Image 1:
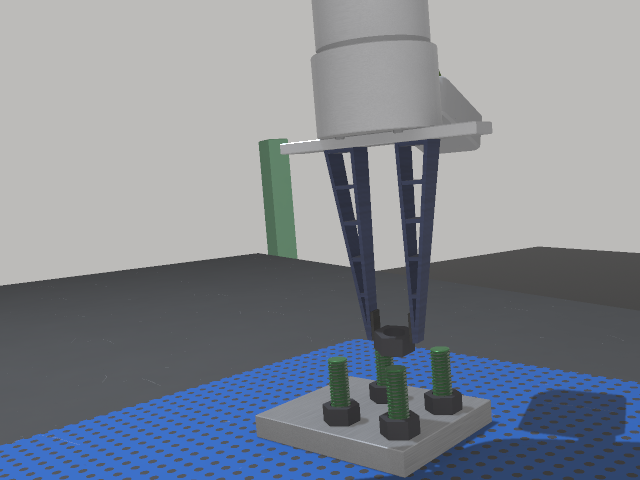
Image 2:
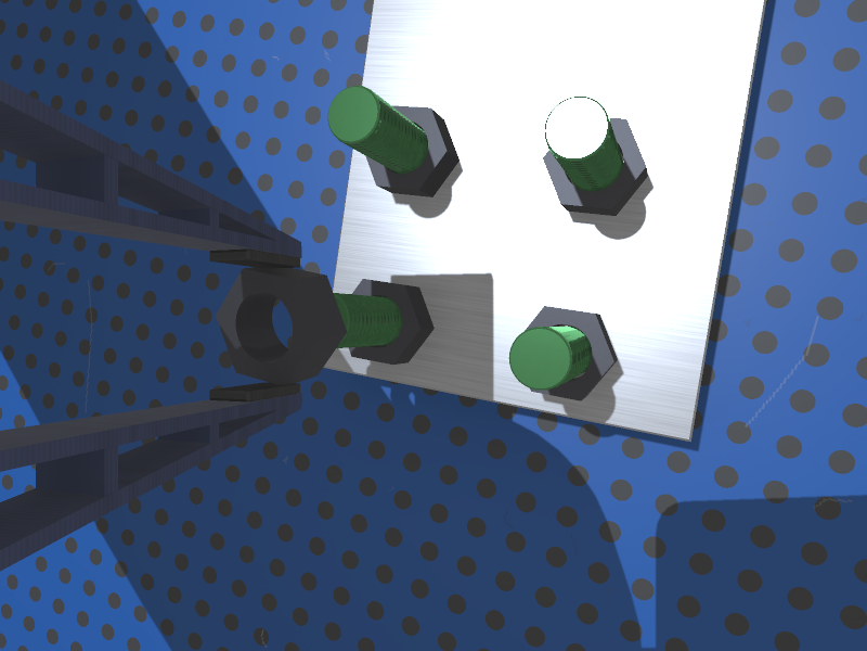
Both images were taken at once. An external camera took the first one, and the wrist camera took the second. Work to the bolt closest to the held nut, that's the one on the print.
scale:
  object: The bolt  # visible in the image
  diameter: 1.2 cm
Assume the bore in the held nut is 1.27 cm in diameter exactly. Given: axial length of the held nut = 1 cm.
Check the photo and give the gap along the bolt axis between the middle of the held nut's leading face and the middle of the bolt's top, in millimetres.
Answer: 9.9 mm
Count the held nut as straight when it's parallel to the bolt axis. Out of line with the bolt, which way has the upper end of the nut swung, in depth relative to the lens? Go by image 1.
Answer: Toward the lens
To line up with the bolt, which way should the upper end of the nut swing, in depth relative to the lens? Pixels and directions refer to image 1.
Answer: Away from the lens
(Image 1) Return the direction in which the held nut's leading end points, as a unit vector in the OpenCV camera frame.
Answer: [0.02, 0.97, 0.24]
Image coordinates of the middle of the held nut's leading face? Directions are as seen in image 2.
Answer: (298, 320)
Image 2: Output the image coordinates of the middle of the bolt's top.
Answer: (323, 320)
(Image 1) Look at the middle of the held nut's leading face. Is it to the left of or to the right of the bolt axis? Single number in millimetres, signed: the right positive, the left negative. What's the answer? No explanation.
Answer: +0.1
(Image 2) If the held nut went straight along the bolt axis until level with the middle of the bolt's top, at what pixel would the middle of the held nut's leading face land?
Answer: (324, 320)
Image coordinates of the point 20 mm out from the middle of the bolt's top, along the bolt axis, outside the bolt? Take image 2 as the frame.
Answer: (268, 319)
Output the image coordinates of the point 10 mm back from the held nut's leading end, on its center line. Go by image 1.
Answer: (394, 332)
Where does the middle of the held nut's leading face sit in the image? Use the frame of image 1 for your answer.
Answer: (394, 349)
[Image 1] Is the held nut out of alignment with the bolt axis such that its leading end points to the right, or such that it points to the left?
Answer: left
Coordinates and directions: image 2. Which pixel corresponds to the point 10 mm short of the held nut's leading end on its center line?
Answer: (264, 327)
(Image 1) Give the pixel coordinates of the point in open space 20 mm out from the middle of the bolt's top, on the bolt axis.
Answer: (392, 331)
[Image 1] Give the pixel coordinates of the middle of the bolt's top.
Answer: (395, 367)
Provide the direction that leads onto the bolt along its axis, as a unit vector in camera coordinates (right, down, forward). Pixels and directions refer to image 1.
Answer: [0.08, 0.99, 0.08]
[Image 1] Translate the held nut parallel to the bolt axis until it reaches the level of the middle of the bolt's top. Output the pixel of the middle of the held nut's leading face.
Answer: (395, 367)
